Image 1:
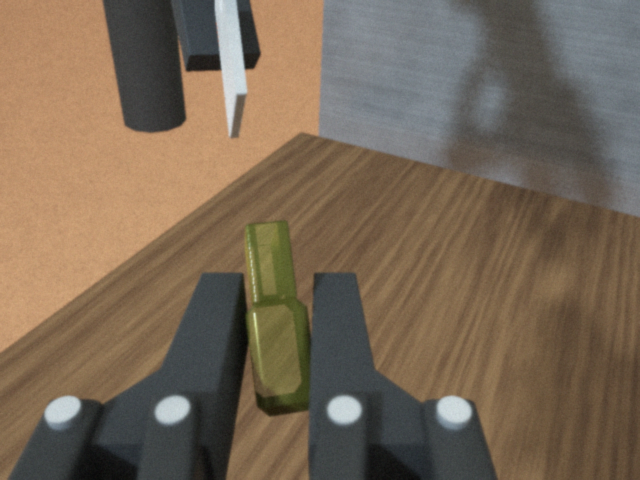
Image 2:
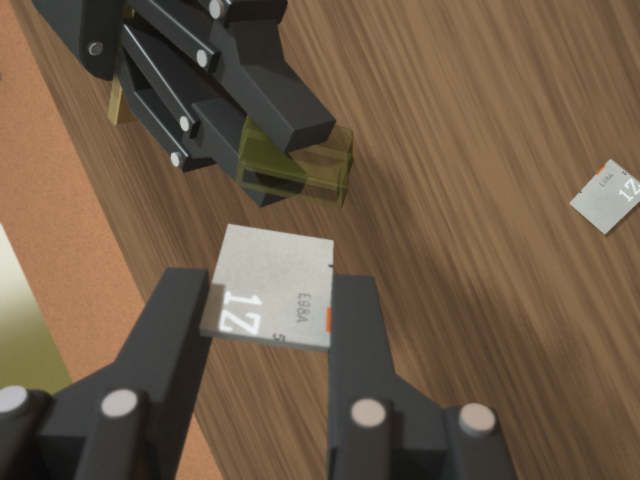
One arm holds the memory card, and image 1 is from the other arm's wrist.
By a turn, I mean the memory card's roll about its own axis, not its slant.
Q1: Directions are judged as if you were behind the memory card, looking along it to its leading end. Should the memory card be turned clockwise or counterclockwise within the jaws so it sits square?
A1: Counterclockwise
